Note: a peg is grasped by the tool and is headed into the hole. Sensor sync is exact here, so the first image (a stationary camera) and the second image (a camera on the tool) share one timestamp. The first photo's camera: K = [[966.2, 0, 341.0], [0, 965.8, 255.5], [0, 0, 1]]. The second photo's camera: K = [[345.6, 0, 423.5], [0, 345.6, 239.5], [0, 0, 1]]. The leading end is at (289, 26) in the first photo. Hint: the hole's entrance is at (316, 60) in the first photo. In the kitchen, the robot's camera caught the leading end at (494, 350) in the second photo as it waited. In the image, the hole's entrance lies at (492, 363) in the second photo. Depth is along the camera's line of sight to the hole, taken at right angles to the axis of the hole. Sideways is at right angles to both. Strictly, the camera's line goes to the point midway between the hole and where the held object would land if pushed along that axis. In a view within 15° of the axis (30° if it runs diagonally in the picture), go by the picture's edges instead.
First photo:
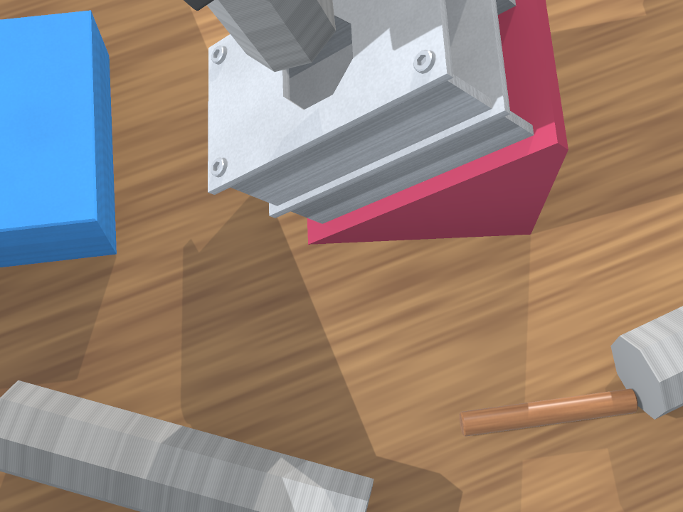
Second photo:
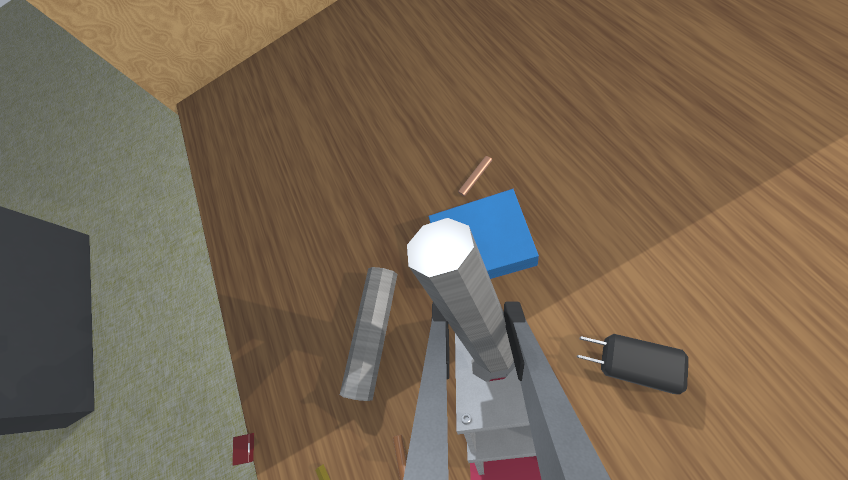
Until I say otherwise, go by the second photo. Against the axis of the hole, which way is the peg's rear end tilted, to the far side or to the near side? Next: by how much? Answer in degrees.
24.3° to the near side
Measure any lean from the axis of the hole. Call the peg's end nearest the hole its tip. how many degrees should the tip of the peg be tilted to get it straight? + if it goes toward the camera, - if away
+24.3°
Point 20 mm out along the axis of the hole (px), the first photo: (260, 29)
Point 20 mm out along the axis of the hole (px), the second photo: (485, 337)
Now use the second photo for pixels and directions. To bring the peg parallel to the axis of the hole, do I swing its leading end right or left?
Left
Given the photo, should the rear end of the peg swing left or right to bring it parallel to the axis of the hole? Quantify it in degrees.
5.5° right
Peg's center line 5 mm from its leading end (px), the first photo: (282, 15)
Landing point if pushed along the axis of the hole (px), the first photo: (322, 45)
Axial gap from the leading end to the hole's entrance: 12 mm
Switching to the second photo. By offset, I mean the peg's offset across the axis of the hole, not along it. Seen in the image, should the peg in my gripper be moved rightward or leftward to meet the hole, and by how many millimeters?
Leftward, 3 mm
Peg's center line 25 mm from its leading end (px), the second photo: (485, 332)
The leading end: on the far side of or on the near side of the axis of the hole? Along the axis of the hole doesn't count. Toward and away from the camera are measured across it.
Near side
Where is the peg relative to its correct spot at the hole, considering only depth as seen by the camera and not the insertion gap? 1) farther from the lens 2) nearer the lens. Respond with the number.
2
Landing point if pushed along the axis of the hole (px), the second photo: (499, 365)
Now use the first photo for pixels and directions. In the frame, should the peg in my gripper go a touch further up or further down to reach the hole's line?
down
